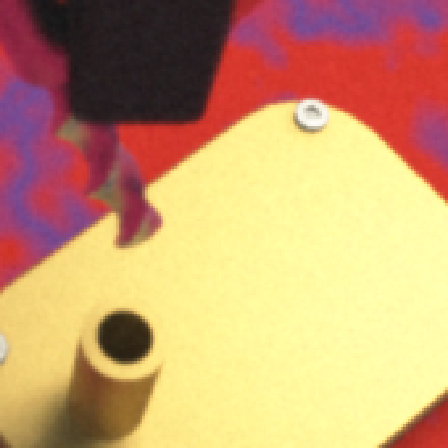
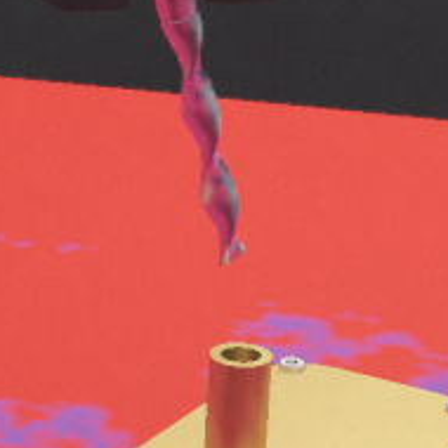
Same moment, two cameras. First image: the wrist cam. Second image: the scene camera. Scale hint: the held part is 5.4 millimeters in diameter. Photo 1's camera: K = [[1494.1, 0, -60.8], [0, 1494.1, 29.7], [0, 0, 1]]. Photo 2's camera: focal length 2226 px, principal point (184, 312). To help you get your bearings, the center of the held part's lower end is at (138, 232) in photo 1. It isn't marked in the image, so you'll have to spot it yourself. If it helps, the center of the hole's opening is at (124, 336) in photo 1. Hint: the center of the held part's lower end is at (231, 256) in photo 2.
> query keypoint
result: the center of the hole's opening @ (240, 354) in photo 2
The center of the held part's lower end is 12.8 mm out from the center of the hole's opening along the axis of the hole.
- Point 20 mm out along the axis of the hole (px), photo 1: (148, 256)
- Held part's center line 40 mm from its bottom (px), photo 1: (41, 44)
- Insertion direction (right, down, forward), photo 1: [0.00, 0.54, 0.84]
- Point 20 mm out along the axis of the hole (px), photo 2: (249, 221)
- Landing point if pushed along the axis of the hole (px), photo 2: (226, 340)
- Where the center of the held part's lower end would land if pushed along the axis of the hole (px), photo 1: (124, 284)

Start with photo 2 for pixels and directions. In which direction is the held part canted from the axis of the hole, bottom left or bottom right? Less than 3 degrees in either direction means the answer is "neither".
Right

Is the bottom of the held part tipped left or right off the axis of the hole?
Right

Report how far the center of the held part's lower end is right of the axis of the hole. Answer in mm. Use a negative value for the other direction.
-2.2

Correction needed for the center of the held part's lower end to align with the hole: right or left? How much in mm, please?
Right, 2.2 mm

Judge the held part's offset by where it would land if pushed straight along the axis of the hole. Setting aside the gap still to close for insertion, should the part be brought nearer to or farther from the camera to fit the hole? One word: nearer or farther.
nearer

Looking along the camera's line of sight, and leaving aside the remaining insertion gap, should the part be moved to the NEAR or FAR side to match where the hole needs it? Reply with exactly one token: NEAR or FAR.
NEAR

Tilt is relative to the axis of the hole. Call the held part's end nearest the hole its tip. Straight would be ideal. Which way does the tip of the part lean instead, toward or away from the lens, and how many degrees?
Away from the lens, 11°

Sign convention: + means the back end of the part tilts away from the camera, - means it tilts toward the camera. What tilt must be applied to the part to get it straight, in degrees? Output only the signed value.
+11
